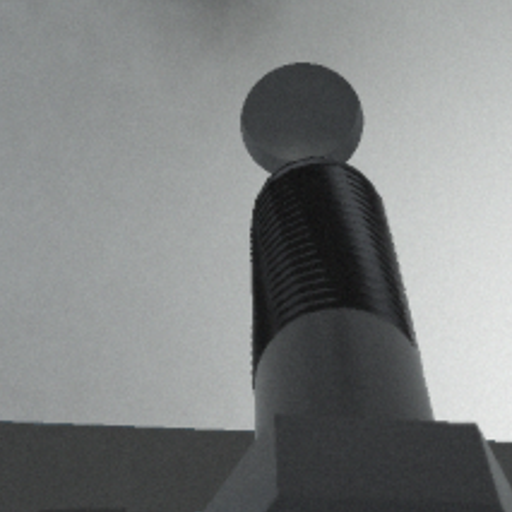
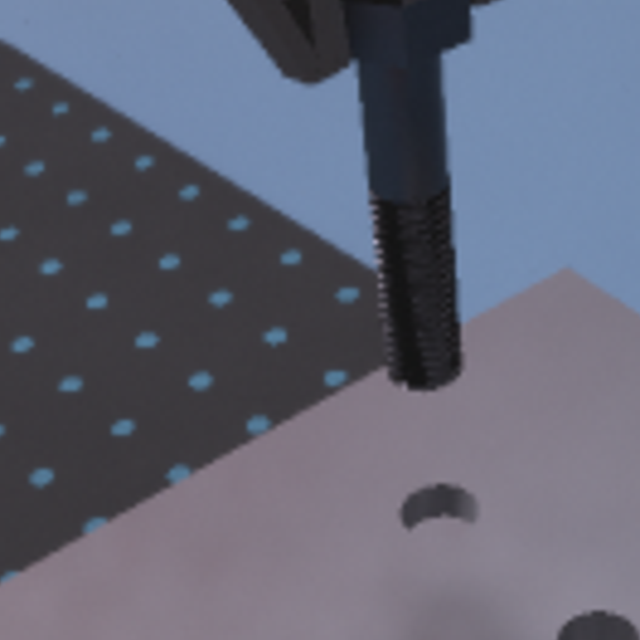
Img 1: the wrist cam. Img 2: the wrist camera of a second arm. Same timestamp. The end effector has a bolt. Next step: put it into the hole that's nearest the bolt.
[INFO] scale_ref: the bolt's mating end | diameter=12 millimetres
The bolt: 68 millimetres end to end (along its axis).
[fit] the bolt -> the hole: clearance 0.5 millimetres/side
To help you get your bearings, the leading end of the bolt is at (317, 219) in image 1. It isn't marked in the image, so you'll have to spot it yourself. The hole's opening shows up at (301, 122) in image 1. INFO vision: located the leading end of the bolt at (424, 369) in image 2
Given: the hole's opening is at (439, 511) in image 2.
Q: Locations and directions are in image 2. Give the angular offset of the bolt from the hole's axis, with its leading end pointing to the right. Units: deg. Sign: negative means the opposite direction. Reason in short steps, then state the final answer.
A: Leading end at (424, 369)
50 mm back along its center line: (401, 81)
If it were straight, that would be at (399, 82)
The difference has a component of 1.5 px to the right
At about 7.39 px/mm, that's 1.5 / 7.39 = 0.2 mm
Its rear end leans asin(0.2 / 50) = 0° that way
Answer: 0
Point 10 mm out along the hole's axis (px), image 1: (306, 151)
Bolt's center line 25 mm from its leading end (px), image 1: (332, 332)
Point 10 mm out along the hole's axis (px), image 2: (435, 466)
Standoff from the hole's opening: 30.0 mm
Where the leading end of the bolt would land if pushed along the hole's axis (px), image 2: (438, 512)
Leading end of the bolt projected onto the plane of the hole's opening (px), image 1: (303, 123)
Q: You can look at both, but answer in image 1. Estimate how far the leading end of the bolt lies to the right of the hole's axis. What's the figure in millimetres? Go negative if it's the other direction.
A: +0.2
